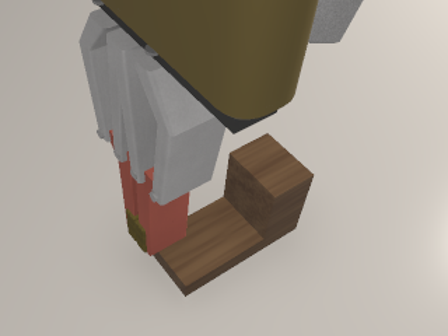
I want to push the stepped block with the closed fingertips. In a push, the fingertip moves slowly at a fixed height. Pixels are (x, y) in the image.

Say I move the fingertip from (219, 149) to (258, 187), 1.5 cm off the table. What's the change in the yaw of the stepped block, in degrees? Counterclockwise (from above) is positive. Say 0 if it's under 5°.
-23
